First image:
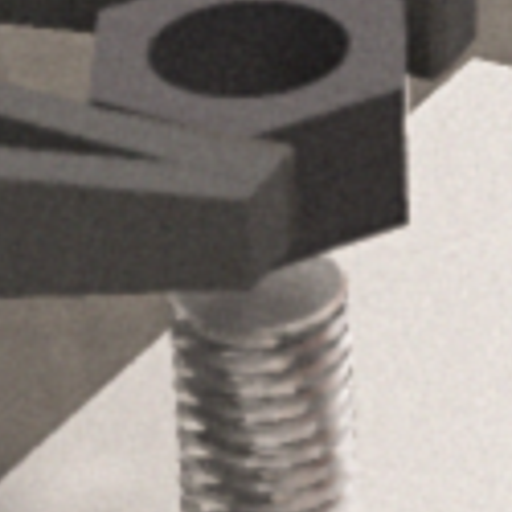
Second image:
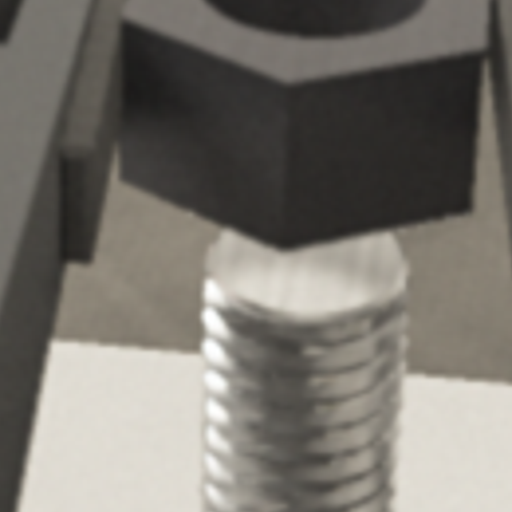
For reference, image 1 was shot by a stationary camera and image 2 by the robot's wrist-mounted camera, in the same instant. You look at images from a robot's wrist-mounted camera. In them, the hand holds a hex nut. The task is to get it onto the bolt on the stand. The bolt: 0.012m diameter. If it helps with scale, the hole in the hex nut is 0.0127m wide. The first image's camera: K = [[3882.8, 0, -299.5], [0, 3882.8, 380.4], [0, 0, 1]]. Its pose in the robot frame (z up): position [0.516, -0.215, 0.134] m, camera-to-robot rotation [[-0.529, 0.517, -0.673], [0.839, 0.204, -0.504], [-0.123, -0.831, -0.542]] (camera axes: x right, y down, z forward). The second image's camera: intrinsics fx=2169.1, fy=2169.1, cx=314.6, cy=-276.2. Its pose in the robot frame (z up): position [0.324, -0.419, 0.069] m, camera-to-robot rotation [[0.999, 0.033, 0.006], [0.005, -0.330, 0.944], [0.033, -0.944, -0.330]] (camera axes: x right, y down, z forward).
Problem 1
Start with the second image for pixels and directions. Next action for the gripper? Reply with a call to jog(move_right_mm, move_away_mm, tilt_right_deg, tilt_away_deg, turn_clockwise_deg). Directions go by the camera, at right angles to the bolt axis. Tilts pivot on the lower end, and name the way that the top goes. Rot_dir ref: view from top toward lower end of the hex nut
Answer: jog(0.3, -0.1, 0, 0, 0)
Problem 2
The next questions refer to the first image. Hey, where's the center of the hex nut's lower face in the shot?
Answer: (255, 188)
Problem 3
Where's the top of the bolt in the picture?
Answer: (257, 282)
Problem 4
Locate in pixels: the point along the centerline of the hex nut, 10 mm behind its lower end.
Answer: (247, 50)
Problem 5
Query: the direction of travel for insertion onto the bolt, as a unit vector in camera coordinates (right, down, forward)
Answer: [0.12, 0.83, 0.54]
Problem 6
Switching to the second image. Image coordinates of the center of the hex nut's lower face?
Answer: (306, 149)
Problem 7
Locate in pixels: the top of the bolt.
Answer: (307, 257)
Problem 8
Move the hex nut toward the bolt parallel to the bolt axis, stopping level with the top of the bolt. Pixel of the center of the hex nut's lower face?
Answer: (302, 256)
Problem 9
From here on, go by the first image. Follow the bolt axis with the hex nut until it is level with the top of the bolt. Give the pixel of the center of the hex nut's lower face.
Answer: (260, 280)
